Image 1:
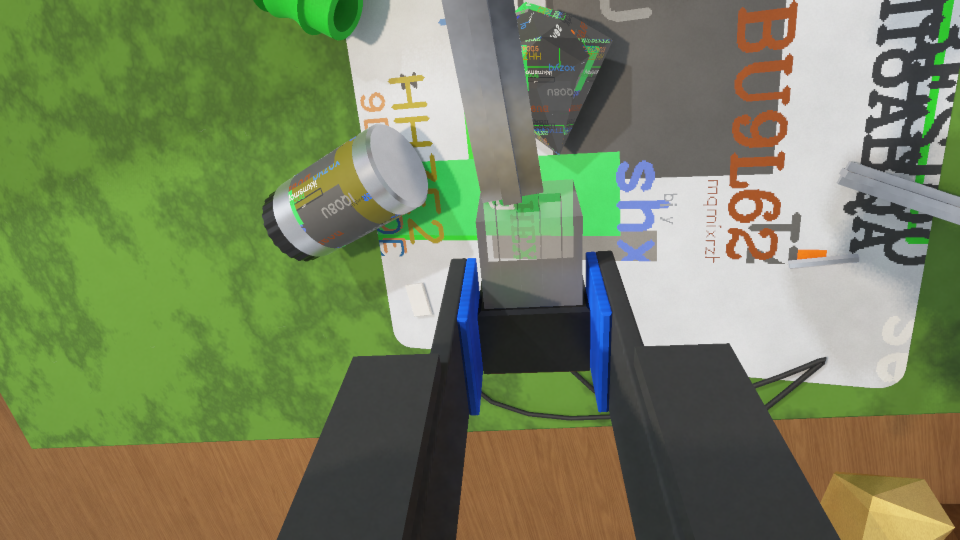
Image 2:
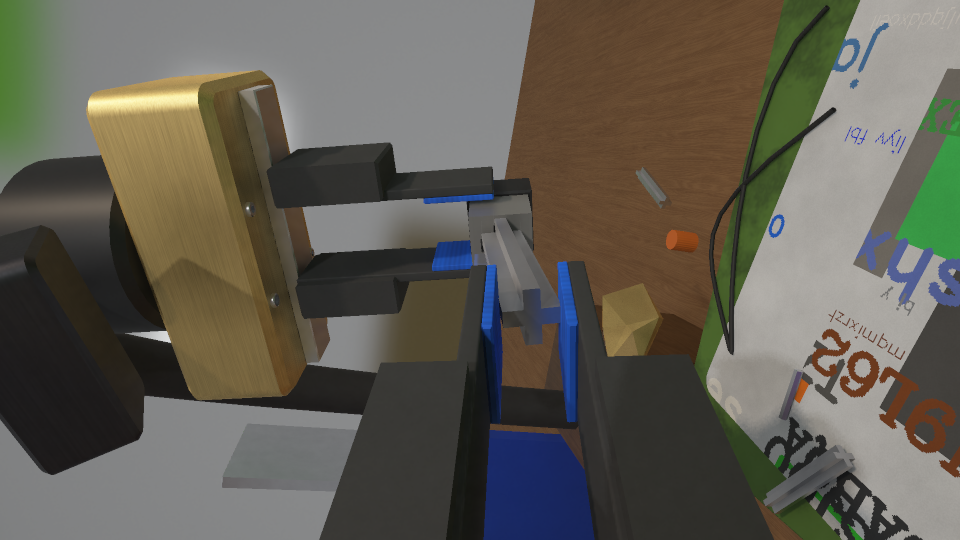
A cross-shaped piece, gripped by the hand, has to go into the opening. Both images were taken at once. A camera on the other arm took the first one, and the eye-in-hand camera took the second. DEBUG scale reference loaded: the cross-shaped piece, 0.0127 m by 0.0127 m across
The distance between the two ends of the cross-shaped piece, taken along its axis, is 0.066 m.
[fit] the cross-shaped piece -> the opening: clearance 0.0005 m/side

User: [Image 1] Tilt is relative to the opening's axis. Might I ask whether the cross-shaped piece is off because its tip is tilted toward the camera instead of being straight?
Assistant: Yes
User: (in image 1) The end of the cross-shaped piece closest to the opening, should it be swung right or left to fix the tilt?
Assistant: It should be swung left.
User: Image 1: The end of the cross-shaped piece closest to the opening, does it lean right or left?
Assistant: It leans right.
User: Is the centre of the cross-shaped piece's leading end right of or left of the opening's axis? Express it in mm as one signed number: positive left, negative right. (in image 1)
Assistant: 3.0
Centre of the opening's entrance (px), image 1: [527, 199]
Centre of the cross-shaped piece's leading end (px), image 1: [513, 195]
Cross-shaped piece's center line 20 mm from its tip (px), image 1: [495, 96]
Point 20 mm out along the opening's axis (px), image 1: [522, 101]
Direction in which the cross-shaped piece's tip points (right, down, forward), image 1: [0.20, 0.90, 0.39]
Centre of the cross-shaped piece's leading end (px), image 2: [501, 237]
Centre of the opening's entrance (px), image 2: [501, 244]
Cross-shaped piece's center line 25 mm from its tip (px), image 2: [510, 259]
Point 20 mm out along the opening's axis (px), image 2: [503, 270]
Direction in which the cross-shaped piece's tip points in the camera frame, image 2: [-0.06, -0.31, 0.95]
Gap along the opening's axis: 1.0 mm
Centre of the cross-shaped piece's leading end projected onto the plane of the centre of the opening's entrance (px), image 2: [501, 236]
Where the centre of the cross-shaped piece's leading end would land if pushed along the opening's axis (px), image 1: [513, 199]
